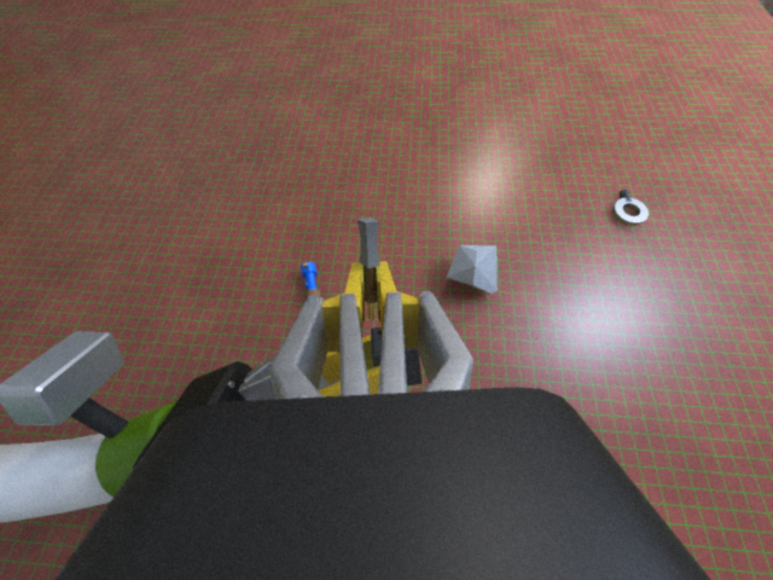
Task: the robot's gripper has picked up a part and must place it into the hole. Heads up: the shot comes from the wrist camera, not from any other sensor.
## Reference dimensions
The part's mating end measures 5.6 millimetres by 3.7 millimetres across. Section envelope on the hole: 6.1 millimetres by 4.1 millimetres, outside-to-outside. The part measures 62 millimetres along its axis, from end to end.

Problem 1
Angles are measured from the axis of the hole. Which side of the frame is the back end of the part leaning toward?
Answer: Right
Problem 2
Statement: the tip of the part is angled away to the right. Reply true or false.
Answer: false
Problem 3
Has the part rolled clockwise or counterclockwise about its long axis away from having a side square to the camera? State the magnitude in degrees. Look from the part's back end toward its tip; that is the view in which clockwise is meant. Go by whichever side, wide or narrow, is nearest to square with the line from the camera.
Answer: Can't tell exactly from this view: somewhere between 6.0° clockwise and 53.0° counterclockwise. I'd look again from closer, or from another side.
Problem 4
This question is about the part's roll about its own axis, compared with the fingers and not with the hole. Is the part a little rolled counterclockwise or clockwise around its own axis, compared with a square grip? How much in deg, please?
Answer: Unclear from this view: somewhere between 23.0° clockwise and 36.0° counterclockwise. I'd look again from closer, or from another side.
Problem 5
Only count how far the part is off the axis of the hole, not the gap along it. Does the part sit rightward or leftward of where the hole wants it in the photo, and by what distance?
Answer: Leftward, 4.1 mm
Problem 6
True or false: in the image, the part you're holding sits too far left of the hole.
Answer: True
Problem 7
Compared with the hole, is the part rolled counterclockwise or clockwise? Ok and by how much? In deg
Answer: Hard to tell from this view: probably between 26.0° clockwise and 33.0° counterclockwise. I'd look again from closer, or from another side.
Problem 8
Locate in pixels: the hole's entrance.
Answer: (380, 332)
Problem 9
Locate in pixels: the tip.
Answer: (371, 318)
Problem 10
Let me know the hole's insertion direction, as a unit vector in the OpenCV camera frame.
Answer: [0.14, 0.87, 0.48]
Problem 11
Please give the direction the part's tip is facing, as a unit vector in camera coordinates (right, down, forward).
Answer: [0.01, 0.90, 0.44]
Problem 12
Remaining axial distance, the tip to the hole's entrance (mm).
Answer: 12.0 mm
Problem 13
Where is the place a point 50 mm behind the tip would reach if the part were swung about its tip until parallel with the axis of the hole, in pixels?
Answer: (356, 243)
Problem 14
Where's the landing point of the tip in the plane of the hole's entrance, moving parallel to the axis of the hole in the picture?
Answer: (374, 333)
